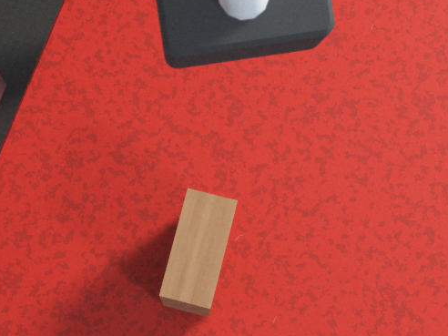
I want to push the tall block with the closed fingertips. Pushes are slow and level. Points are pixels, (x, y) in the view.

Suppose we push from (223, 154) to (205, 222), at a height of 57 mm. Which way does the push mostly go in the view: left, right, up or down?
down

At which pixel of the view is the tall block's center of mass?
(198, 255)

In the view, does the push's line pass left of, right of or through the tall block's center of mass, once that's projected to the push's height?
Through it

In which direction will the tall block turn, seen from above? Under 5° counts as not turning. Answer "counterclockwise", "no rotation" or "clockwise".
no rotation
